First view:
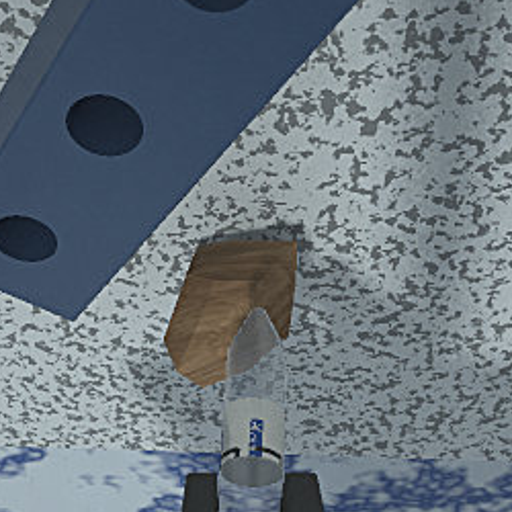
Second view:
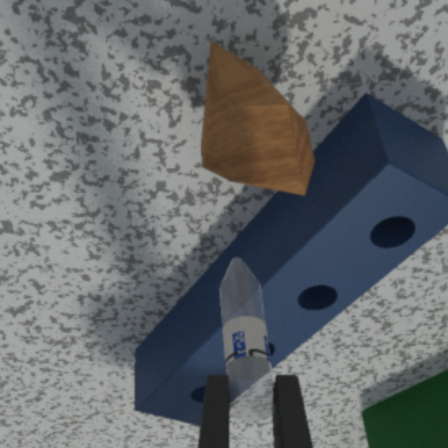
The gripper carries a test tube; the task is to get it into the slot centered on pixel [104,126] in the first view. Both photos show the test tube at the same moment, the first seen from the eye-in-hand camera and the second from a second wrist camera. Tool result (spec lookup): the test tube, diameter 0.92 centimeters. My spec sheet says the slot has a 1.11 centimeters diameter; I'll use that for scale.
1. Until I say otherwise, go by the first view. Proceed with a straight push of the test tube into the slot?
No. Shift the test tube 2.6 cm left and 2.6 cm toward the camera. Then push it straight in.

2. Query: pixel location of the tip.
(258, 311)

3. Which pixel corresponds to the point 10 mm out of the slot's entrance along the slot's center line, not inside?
(95, 176)

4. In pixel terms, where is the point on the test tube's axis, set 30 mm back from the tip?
(251, 475)

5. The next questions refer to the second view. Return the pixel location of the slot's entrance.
(317, 298)

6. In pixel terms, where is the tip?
(236, 260)

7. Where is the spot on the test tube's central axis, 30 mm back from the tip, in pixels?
(248, 370)

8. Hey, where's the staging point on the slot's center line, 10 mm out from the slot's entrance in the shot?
(323, 327)

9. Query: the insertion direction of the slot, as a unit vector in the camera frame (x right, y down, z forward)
[-0.07, -0.81, 0.59]

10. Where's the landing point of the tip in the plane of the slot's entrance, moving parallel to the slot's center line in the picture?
(233, 229)

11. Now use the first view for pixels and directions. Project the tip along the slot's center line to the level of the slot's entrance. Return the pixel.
(260, 265)
